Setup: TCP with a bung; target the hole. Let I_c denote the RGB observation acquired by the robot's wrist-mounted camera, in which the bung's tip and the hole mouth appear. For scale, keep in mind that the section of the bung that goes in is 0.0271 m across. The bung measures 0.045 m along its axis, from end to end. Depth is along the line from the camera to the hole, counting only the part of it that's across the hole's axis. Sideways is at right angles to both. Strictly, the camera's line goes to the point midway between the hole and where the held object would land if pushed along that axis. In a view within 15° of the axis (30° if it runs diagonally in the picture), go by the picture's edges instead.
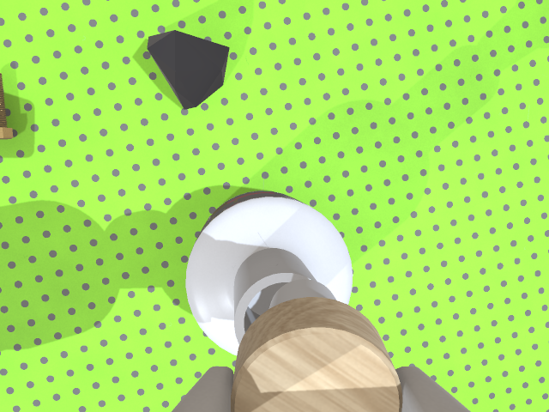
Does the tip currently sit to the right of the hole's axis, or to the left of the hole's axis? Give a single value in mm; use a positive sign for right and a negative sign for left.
7.1
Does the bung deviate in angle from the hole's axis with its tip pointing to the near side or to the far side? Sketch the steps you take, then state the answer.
If it were straight, the bung would be seen about 20° from end-on
It's seen about 27° from end-on
Its back end leans 27 - 20 = 7° to the far side, so its tip points to the near side
So: near side
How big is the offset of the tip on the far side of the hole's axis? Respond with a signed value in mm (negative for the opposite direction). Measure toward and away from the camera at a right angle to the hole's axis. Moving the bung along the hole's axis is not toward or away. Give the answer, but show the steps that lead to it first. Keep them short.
Tip at (303, 310), hole at (284, 322)
Gap along the axis ≈ 7.8 mm
Pushed straight in, it lands at (299, 303)
Its miss has a component of 11.7 px to the near side
Scale that way ≈ 2.88 px/mm
Offset = 11.7 / 2.88 = 4.1 mm
So: -4.1
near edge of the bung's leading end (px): (291, 281)
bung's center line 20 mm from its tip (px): (308, 344)
